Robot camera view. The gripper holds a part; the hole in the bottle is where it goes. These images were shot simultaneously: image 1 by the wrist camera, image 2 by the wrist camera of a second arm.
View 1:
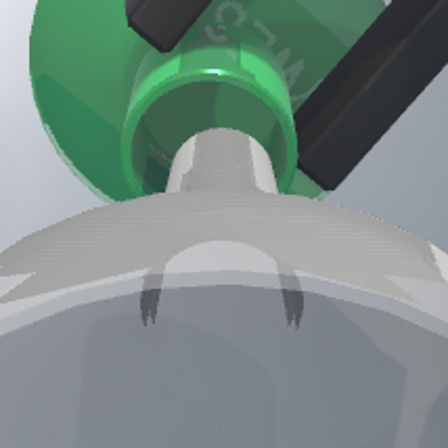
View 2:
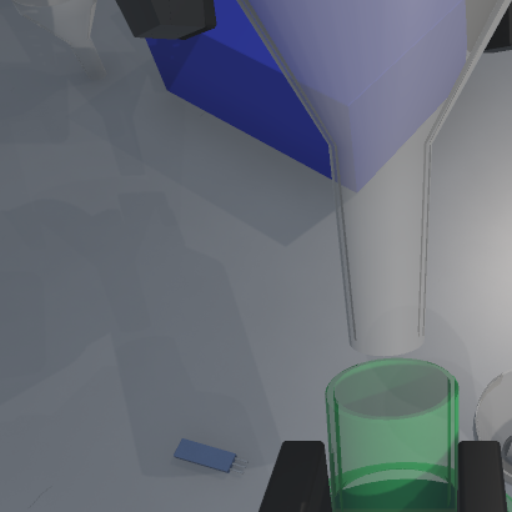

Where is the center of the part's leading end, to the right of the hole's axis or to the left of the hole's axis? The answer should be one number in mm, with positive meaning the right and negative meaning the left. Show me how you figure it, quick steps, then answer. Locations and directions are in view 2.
Tip at (387, 340), hole at (392, 385)
Gap along the axis ≈ 9.0 mm
Pushed straight in, it lands at (388, 391)
Its miss has a component of 4.0 px to the left
Scale that way ≈ 6.18 px/mm
Offset = 4.0 / 6.18 = 0.6 mm
Answer: -0.6
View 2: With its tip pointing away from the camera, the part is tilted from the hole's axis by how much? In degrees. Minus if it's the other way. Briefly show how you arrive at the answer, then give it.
Tip at (387, 340)
30 mm back along its center line: (380, 146)
If it were straight, that would be at (381, 146)
The difference has a component of 0.0 px further from the camera
At about 0.7 px/mm, that's 0.0 / 0.7 = 0.0 mm
Its rear end leans asin(0.0 / 30) = 0° that way
Answer: 0
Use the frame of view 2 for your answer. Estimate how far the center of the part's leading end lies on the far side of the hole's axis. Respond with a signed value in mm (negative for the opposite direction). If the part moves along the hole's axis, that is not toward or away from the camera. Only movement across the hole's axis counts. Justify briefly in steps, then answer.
View 2: tip at (387, 340), hole at (392, 385)
View 1: tip at (221, 176), hole at (208, 156)
Let g be the gap along the axis, d the offset away from view 2's camera, and s the offset to the right in view 2
s ≈ -0.7 mm
In view 2 it looks 7.1 mm out along the axis: 0.88 g + 0.47 d = 7.1
In view 1 it looks 2.2 mm out along the axis: 0.36 g + 0.78 d - 0.51 s = 2.2
Solving: g = 9.0 mm, d = -1.8 mm
Answer: -1.8
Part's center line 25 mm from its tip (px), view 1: (221, 278)
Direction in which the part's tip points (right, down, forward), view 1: [0.00, -0.48, 0.88]
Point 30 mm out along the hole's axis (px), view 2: (387, 205)
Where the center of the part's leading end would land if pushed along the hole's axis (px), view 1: (221, 148)
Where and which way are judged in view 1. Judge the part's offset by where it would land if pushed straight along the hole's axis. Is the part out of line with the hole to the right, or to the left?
right
